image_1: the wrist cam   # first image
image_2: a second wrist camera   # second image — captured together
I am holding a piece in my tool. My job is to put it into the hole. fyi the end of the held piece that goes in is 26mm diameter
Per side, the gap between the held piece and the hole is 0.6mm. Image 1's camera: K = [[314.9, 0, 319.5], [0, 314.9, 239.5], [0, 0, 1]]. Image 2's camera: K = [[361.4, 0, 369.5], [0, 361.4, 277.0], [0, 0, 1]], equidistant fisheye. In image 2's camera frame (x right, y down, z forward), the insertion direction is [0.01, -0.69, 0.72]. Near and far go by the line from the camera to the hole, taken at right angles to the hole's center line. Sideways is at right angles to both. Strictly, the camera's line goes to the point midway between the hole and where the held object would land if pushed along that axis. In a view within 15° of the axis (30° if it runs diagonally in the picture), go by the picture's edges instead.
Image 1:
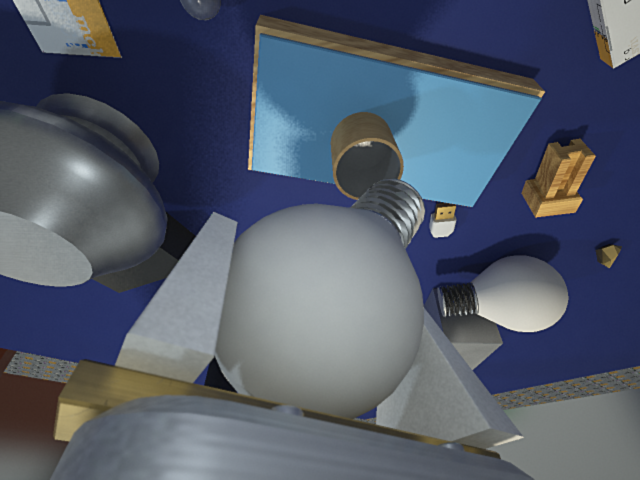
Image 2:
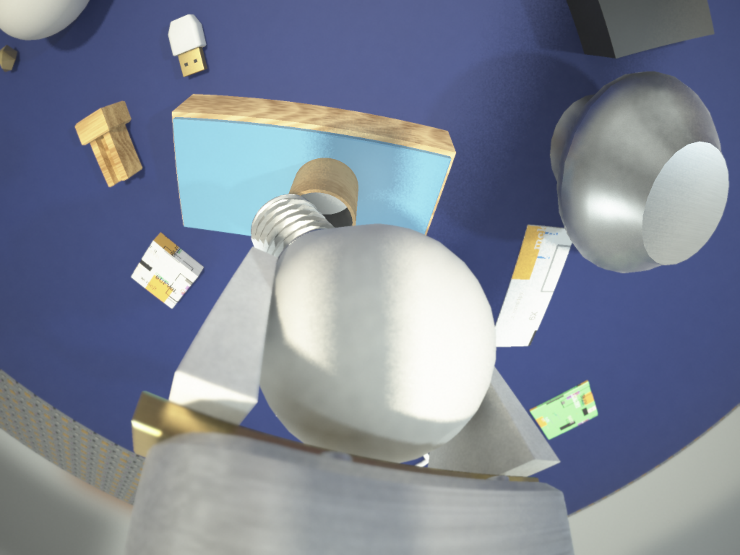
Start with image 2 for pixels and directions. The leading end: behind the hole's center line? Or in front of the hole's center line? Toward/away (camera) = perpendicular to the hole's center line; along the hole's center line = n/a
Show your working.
Image 2: leading end at (283, 224), hole at (318, 222)
Image 1: leading end at (395, 205), hole at (368, 171)
Let g be the gap along the axis, d the offset away from image 2's camera, and s the offset to the right in image 2
s ≈ -12.4 mm
In image 2 it looks 3.4 mm out along the axis: 0.58 g + 0.81 d + 0.06 s = 3.4
In image 1 it looks 16.2 mm out along the axis: 0.51 g - 0.69 d - 0.52 s = 16.2
Solving: g = 13.2 mm, d = -4.4 mm
Answer: In front
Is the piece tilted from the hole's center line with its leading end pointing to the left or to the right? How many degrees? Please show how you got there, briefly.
Leading end at (283, 224)
50 mm back along its center line: (353, 317)
If it were straight, that would be at (248, 338)
The difference has a component of 98.0 px to the right
At about 3.82 px/mm, that's 98.0 / 3.82 = 25.7 mm
Its back end leans asin(25.7 / 50) = 31° that way, so its leading end points to the left
Answer: Left, 31 degrees
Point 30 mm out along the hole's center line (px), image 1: (378, 214)
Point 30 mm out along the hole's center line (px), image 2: (307, 273)
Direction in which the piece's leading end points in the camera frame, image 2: [-0.53, -0.59, 0.61]
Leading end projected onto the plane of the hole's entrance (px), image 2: (290, 205)
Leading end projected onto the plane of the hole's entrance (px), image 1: (389, 188)
